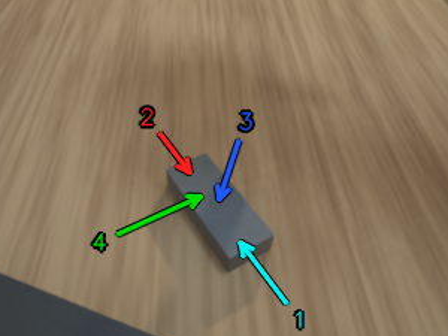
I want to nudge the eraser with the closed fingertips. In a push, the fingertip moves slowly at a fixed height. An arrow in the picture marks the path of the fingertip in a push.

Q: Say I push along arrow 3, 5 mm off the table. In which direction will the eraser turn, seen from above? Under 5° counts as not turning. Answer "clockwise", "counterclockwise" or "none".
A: counterclockwise
